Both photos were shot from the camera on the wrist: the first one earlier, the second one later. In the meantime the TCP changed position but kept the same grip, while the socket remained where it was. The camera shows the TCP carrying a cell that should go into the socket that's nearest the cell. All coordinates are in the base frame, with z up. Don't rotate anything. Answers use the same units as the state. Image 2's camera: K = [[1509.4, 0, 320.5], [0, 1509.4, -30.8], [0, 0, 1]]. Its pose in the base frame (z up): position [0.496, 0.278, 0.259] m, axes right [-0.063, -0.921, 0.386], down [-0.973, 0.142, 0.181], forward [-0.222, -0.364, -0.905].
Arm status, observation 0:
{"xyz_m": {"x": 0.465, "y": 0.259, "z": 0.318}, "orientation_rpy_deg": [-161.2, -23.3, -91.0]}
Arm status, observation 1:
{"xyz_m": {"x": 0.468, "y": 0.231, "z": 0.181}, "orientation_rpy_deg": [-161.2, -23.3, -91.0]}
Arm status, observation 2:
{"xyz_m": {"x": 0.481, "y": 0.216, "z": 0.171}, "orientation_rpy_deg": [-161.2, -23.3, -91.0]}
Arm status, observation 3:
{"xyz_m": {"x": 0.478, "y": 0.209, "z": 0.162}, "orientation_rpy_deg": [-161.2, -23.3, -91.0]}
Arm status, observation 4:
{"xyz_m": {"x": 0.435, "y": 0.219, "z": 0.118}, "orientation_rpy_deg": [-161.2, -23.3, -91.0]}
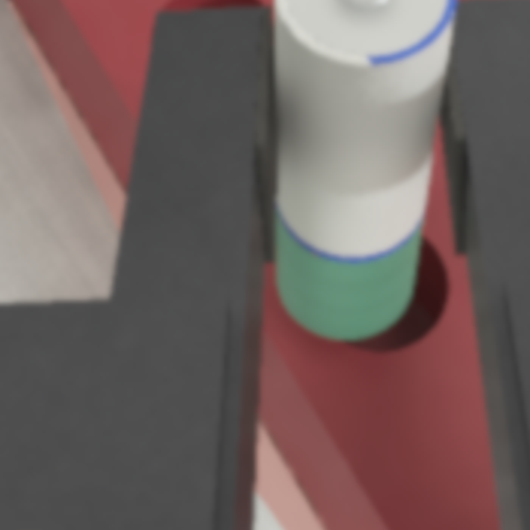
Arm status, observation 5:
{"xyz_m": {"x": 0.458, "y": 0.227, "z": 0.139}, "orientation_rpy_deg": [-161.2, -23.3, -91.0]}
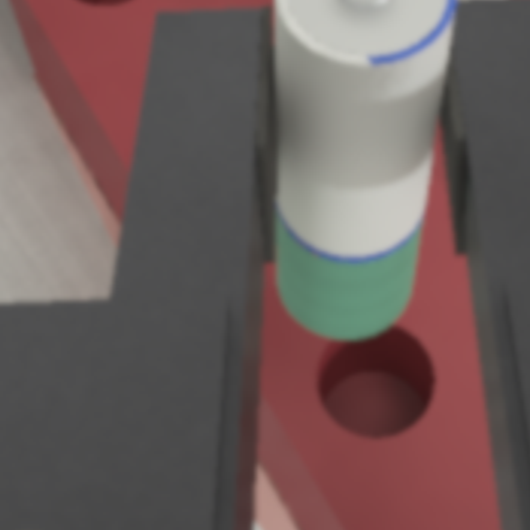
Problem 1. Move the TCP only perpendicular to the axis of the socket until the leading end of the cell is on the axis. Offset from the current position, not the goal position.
{"x": 0.001, "y": -0.004, "z": 0.001}
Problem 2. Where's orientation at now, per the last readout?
[-161.2, -23.3, -91.0]
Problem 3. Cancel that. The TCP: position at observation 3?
{"x": 0.478, "y": 0.209, "z": 0.162}
